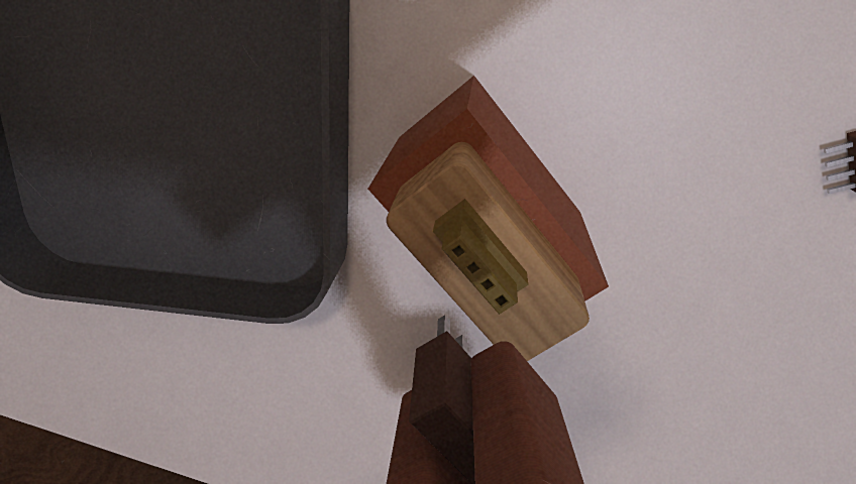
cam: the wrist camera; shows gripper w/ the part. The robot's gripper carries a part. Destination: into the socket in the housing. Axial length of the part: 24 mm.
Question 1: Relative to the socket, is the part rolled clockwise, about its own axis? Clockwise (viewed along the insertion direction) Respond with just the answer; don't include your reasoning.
Yes
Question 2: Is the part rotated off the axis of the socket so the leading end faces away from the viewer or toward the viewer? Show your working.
If it were straight, the part would be seen about 34° from end-on
It's seen about 39° from end-on
Its back end leans 39 - 34 = 5° away from the viewer, so its leading end points toward the viewer
So: Toward
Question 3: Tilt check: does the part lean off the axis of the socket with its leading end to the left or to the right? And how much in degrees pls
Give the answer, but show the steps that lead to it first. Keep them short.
Leading end at x=469, y=348
20 mm back along its center line: x=472, y=435
If it were straight, that would be at x=464, y=427
The difference has a component of 7.9 px to the right
At about 6.92 px/mm, that's 7.9 / 6.92 = 1.1 mm
Its back end leans asin(1.1 / 20) = 3° that way, so its leading end points to the left
So: Left, 3°
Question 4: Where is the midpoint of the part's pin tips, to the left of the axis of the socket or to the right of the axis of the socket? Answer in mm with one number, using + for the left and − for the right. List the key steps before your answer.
Leading end at x=469, y=348, socket at x=480, y=276
Gap along the axis ≈ 27.9 mm
Pushed straight in, it lands at x=474, y=276
Its miss has a component of 5.7 px to the left
Scale that way ≈ 4.57 px/mm
Offset = 5.7 / 4.57 = 1.2 mm
So: 1.2
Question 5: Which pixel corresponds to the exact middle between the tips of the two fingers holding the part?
x=479, y=399
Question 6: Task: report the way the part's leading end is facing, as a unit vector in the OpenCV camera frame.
[0.05, -0.47, 0.88]
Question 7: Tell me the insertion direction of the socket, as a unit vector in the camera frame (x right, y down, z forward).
[0.10, -0.41, 0.91]
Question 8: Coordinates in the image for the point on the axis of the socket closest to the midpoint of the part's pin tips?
x=476, y=350
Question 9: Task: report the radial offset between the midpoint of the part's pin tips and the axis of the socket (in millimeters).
1.3 mm
